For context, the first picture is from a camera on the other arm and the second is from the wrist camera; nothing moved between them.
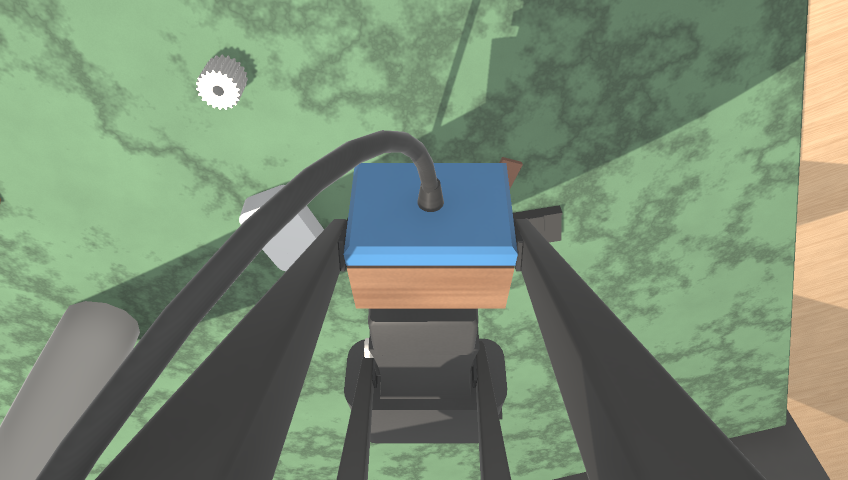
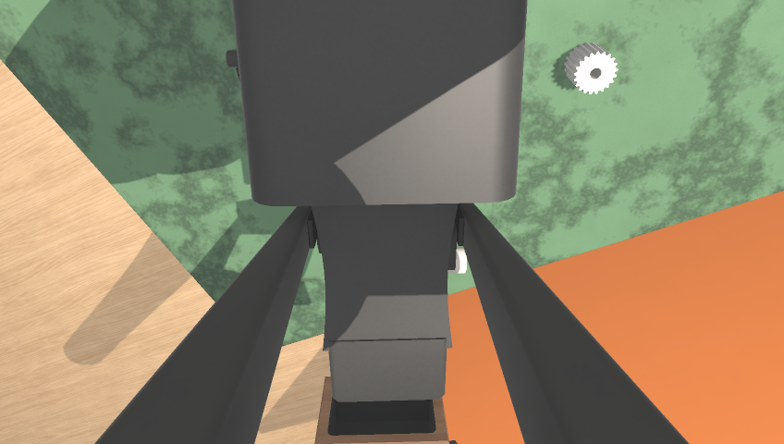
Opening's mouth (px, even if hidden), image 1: (430, 264)
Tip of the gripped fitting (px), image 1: (423, 290)
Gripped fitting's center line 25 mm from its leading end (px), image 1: (424, 332)
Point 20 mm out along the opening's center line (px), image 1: (430, 303)
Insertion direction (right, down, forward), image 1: [0.00, -0.60, -0.80]
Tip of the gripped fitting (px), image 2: (388, 375)
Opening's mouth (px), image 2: (382, 406)
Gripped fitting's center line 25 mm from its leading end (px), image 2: (386, 299)
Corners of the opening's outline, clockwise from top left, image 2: (334, 382), (430, 380), (436, 432), (326, 435)
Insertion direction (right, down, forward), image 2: [0.00, 0.91, 0.40]
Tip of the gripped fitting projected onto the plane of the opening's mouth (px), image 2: (389, 407)
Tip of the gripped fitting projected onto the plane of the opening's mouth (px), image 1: (422, 266)

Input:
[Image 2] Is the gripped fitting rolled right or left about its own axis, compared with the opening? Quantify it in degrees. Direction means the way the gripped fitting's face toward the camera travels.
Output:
0°

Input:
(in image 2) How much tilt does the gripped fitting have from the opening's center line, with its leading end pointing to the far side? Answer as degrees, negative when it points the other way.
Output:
0

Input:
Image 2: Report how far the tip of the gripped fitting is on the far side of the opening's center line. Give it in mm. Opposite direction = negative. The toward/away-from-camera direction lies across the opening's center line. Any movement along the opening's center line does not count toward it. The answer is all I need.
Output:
-0.7
